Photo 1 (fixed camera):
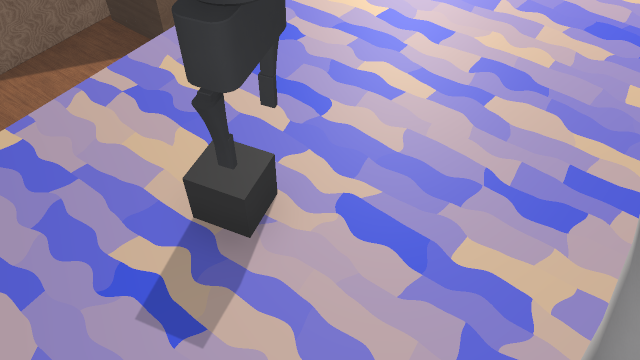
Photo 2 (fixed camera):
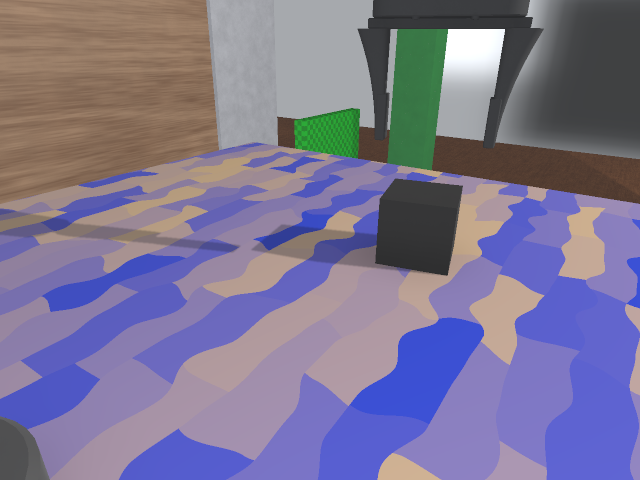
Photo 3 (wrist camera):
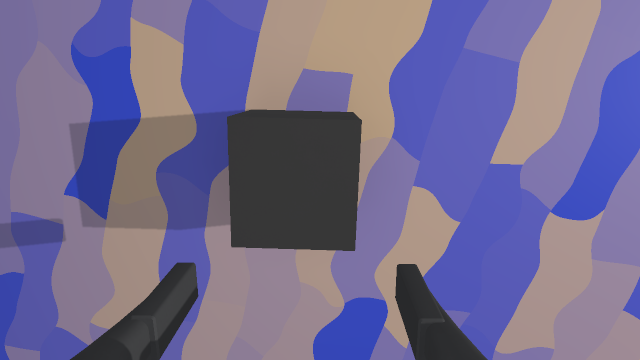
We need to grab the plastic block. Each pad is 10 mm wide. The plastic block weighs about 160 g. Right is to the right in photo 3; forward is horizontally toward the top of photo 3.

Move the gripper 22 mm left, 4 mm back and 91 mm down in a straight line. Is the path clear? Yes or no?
No
